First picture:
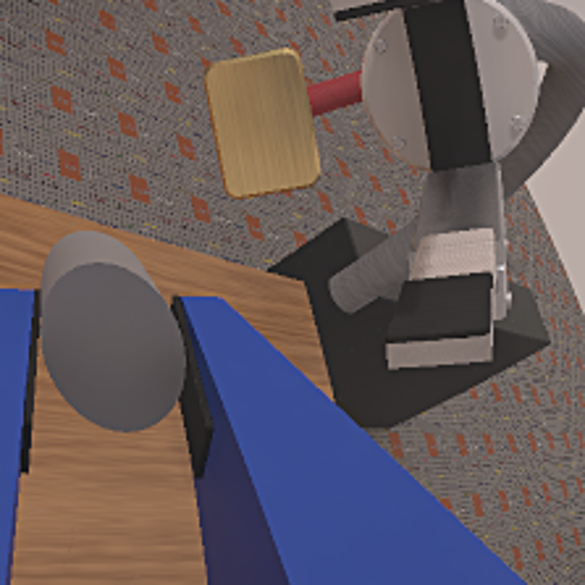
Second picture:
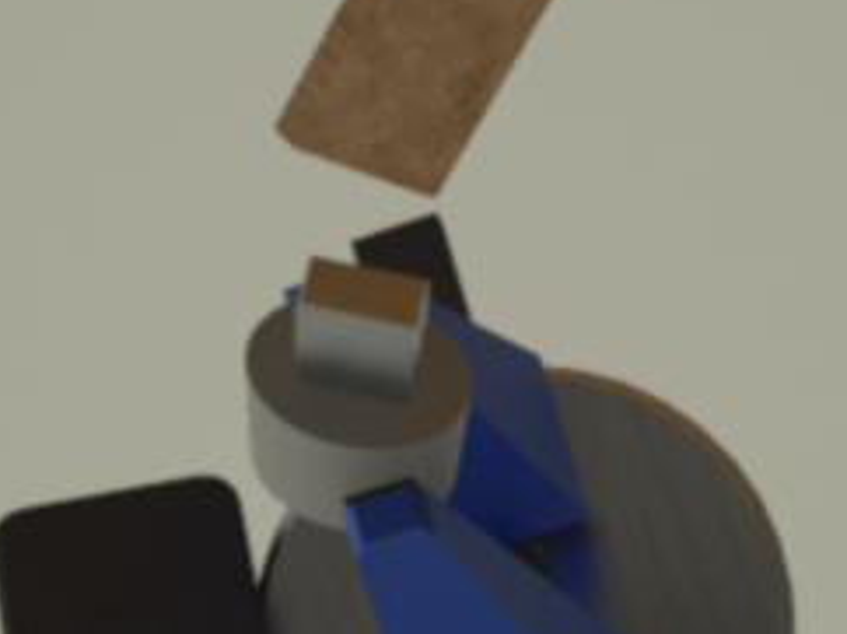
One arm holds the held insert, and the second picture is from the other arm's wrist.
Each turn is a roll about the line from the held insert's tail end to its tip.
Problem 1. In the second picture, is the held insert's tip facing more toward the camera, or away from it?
toward
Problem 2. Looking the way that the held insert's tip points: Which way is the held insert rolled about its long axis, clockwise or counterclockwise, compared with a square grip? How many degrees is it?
counterclockwise, 28°
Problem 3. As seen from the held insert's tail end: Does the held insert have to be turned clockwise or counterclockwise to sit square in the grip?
clockwise
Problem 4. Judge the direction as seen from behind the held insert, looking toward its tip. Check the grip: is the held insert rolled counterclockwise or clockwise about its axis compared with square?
counterclockwise
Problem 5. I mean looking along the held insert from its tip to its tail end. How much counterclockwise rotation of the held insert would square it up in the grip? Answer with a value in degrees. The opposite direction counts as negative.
28
